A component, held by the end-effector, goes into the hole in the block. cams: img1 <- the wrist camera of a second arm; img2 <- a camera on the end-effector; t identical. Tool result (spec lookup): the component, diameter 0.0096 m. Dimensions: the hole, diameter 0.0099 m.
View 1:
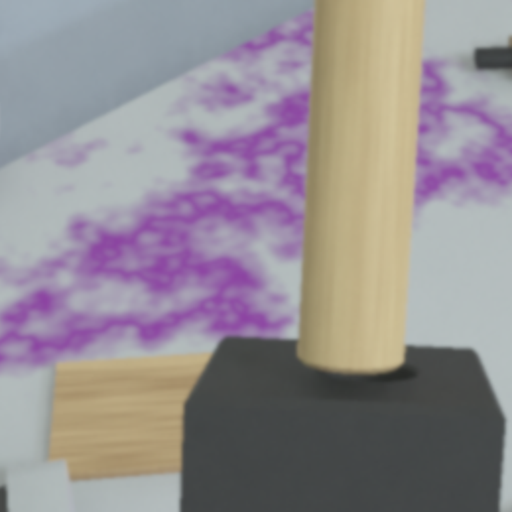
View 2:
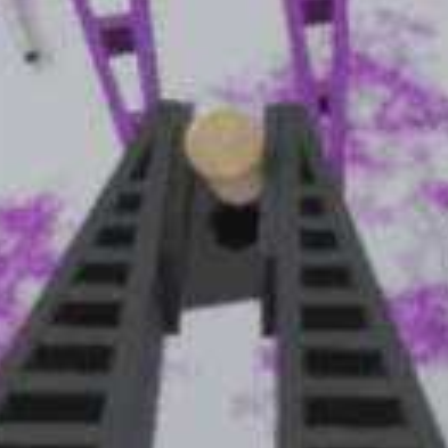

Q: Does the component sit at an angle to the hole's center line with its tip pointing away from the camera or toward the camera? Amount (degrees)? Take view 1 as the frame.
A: 0 degrees

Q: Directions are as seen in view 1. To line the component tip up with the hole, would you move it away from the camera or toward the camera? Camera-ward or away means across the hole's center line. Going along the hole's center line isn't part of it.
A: Away

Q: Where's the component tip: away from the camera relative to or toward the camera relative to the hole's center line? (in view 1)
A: Toward

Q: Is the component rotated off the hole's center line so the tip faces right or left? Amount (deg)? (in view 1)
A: 0 degrees
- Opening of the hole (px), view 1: (366, 369)
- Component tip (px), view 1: (350, 362)
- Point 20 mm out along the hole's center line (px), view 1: (378, 163)
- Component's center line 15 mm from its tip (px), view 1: (359, 197)
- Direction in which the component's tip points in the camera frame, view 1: [-0.07, 0.99, 0.15]
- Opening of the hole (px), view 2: (236, 223)
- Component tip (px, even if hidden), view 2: (238, 176)
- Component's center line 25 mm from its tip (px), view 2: (234, 166)
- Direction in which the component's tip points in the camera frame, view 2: [-0.01, 0.05, 1.00]
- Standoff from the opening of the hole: 2.3 mm
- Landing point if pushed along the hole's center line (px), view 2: (238, 176)
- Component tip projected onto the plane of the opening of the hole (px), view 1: (349, 387)
